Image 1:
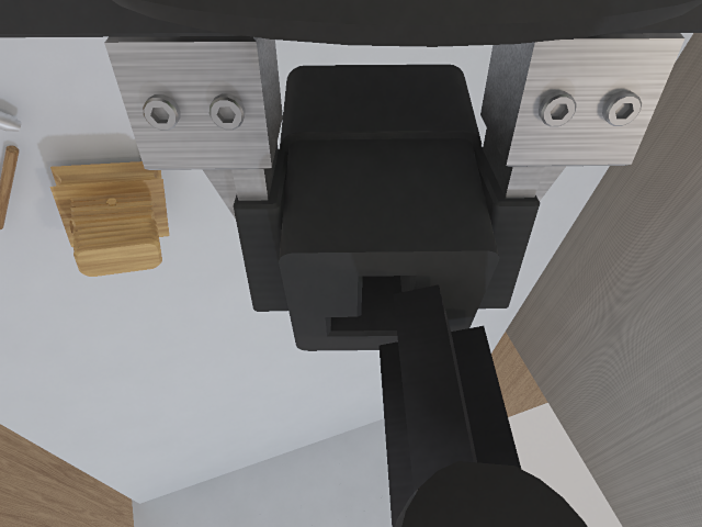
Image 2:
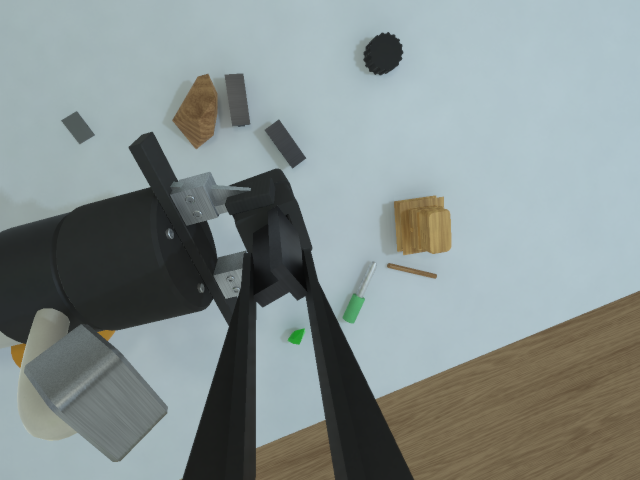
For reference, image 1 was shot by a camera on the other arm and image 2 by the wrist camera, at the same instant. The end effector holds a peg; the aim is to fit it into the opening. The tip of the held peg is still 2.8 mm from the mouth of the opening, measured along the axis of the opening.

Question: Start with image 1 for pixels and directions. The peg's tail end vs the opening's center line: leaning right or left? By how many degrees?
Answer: Right, 1.4°

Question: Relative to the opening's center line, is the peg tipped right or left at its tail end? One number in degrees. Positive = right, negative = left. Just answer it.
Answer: 1.4

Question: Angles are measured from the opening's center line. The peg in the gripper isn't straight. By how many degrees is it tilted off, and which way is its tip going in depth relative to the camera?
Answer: 8.5°, tip away from the camera

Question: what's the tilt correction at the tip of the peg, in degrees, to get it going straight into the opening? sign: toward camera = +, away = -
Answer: +8.5°

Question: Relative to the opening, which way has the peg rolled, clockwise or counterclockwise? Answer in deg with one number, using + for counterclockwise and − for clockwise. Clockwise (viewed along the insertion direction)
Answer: 16.8

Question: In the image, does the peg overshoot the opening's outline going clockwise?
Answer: No.

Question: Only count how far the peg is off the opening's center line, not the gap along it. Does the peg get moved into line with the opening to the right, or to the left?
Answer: left

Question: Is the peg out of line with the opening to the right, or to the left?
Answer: right
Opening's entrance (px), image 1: (383,309)
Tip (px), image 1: (426,323)
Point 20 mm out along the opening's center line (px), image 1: (391,436)
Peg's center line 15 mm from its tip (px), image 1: (440,412)
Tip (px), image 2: (272,228)
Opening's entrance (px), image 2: (275,237)
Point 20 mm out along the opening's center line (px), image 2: (284,258)
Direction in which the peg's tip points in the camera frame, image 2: [-0.14, -0.52, 0.84]
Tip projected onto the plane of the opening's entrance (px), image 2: (271,226)
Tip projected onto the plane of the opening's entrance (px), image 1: (424,308)

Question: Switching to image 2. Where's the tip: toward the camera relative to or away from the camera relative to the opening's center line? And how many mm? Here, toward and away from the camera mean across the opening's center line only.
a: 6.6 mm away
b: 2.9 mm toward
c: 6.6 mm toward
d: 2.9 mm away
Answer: c

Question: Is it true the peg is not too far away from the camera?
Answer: Yes
